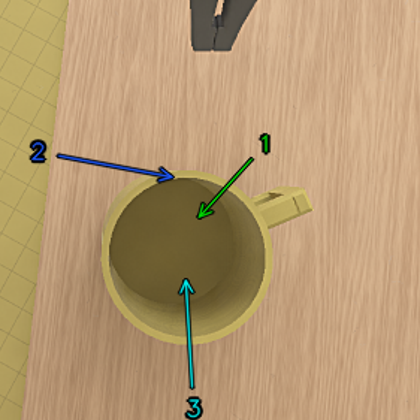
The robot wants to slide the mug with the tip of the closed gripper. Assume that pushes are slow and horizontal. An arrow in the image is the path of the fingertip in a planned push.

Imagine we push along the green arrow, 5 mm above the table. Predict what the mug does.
It slides along with almost no turn.
